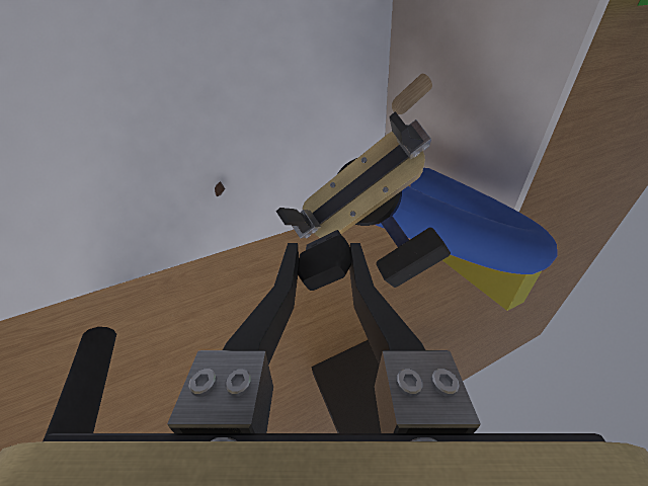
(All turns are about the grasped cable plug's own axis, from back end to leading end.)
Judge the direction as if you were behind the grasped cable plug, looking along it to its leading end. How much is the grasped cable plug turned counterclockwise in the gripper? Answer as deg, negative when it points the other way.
+30

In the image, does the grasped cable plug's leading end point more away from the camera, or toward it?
away
